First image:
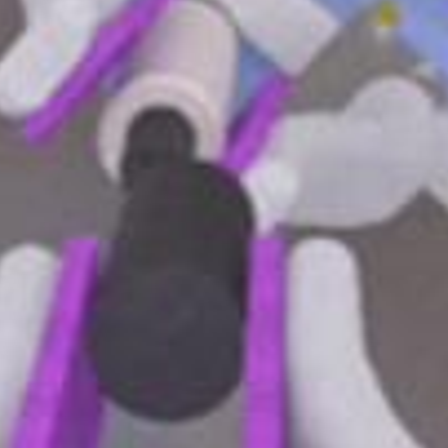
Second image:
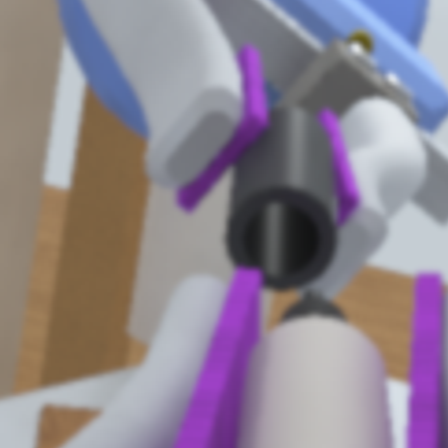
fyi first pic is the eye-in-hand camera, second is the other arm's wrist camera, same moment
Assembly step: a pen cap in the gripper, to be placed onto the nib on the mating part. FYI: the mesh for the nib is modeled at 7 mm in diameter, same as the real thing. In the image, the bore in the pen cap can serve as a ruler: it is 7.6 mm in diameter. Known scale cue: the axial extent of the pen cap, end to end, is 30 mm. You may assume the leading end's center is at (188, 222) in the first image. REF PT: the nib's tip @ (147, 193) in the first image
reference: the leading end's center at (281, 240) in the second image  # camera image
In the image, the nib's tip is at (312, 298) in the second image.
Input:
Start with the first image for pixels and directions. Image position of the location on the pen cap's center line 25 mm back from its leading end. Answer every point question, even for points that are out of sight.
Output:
(171, 323)

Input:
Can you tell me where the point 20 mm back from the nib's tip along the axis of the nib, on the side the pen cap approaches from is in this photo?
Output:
(129, 263)

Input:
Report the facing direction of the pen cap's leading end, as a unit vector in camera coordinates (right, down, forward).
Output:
[0.03, -0.26, 0.97]

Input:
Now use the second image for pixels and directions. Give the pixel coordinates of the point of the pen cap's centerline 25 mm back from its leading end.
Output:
(283, 165)

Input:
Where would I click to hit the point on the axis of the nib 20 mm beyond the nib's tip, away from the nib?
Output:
(311, 228)

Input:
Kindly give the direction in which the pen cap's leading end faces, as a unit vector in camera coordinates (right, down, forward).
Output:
[0.07, 0.32, -0.94]

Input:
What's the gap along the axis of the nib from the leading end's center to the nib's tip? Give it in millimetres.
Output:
9.2 mm

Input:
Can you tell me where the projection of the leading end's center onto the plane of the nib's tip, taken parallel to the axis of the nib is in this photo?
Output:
(280, 272)

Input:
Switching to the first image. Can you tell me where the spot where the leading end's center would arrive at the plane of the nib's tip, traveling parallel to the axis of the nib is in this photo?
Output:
(193, 192)

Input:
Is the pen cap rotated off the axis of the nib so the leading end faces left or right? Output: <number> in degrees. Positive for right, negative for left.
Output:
0

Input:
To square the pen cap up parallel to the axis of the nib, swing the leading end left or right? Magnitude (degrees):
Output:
0°

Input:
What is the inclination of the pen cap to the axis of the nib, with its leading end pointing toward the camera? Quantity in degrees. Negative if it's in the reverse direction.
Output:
0

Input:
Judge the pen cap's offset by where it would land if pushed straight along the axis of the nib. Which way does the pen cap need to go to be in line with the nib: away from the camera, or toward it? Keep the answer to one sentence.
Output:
It needs to go away from the camera.
